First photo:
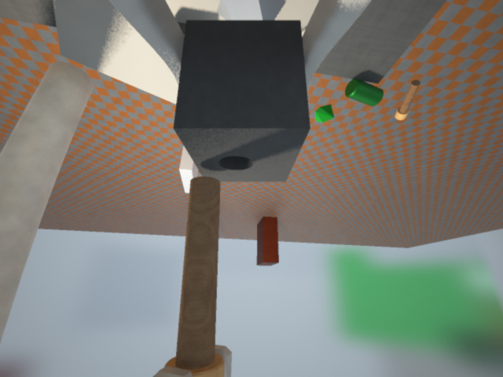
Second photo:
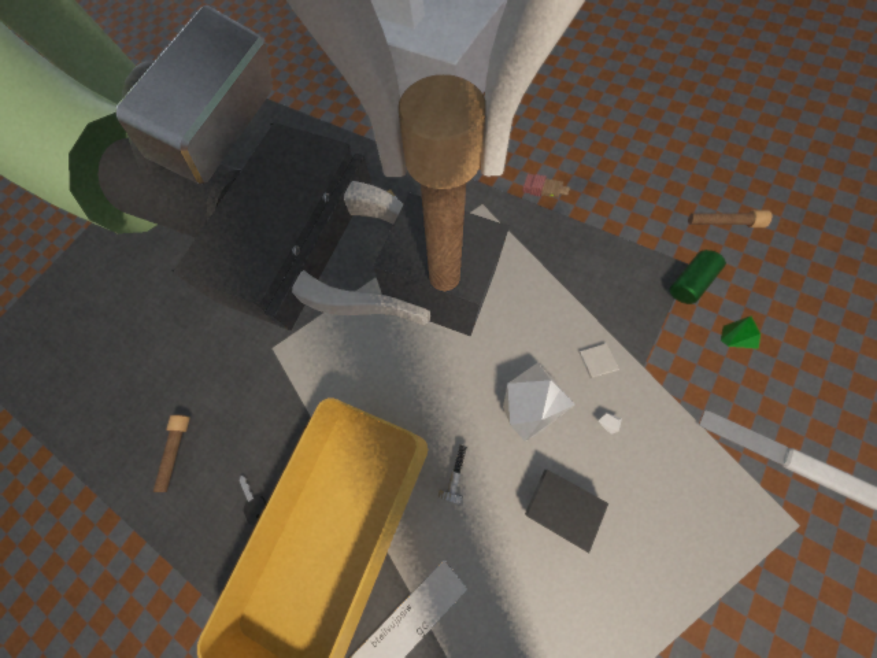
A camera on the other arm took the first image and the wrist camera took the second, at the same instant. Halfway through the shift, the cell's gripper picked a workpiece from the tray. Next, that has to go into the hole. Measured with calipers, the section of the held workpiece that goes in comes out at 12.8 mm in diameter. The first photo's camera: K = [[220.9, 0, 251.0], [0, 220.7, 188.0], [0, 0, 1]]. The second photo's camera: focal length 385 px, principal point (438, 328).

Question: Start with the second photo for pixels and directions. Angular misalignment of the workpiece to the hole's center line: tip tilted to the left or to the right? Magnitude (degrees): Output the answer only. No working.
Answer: 2 degrees right
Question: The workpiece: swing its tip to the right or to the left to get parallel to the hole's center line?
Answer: left
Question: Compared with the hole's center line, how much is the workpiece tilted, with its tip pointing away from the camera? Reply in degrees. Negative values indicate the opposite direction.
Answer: -1
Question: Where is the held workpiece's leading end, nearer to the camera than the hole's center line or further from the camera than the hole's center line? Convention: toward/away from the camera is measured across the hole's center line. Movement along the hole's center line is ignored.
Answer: nearer
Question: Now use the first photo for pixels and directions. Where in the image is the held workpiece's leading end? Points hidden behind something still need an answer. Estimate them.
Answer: (205, 182)
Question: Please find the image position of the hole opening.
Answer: (235, 163)
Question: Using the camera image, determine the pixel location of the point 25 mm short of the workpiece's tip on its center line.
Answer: (202, 241)
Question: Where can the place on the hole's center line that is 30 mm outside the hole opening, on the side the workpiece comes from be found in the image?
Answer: (234, 237)
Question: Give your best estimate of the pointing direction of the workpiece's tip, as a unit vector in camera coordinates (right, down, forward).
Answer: [-0.02, -0.94, 0.33]
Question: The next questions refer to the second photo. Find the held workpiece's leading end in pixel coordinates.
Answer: (444, 277)
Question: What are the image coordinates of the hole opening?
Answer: (443, 253)
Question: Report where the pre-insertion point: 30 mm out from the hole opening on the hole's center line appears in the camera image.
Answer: (444, 212)
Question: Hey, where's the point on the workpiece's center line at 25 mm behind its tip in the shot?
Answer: (444, 243)
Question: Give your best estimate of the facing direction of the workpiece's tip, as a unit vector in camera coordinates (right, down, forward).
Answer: [0.02, 0.34, 0.94]
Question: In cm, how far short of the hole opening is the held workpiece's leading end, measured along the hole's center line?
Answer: 0.62 cm
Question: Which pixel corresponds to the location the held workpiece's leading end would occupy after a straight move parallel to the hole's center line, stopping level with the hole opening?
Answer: (444, 283)
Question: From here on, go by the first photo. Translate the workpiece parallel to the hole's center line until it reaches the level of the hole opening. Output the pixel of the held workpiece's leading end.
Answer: (206, 168)
